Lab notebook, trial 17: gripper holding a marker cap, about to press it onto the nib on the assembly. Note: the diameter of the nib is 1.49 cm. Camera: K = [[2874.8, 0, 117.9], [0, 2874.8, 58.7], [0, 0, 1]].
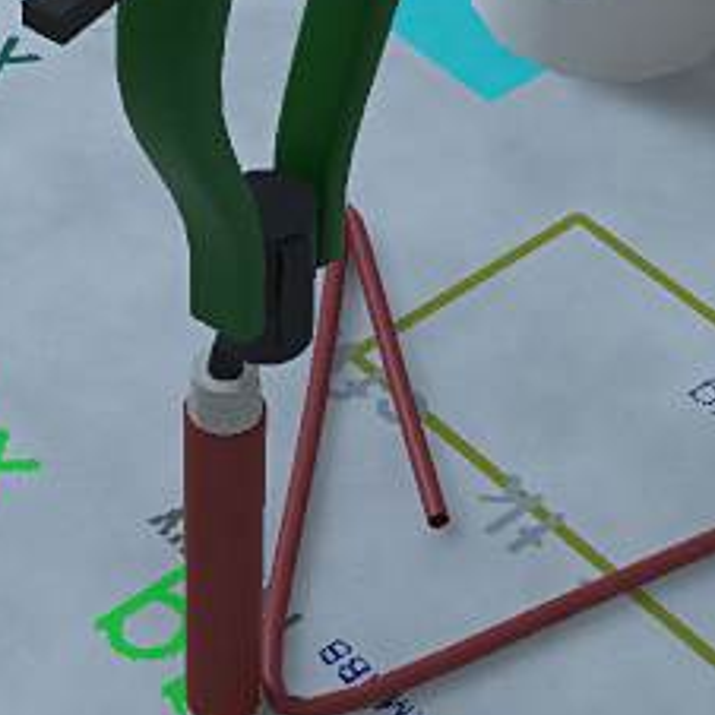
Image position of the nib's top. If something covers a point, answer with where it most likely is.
(225, 341)

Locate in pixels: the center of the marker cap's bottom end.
(264, 330)

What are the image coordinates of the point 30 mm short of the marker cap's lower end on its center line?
(266, 220)

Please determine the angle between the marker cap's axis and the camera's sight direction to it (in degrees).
43 degrees

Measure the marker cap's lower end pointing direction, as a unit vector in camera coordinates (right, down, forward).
[0.02, 0.74, 0.67]

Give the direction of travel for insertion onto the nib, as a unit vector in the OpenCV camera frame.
[0.02, 0.76, 0.65]

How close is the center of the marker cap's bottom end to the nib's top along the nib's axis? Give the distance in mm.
8 mm

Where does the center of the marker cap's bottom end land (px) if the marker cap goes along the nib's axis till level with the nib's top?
(264, 360)

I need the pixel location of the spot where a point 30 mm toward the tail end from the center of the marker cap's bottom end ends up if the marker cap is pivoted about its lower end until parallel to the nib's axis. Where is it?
(267, 217)

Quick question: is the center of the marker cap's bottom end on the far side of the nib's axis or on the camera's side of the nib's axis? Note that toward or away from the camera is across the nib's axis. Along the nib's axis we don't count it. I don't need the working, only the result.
Camera's side

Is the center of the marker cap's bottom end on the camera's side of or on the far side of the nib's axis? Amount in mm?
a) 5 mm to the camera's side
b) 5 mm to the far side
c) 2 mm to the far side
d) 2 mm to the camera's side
a

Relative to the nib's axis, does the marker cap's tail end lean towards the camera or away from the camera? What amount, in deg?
Towards, 2 degrees

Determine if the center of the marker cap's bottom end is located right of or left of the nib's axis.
Right
